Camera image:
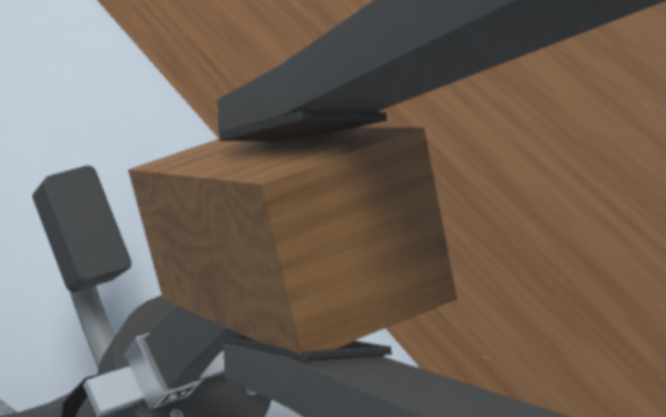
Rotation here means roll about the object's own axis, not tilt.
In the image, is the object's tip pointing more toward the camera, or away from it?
away
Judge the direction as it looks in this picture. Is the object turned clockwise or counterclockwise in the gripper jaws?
counterclockwise
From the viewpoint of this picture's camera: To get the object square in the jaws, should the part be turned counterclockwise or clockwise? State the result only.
clockwise
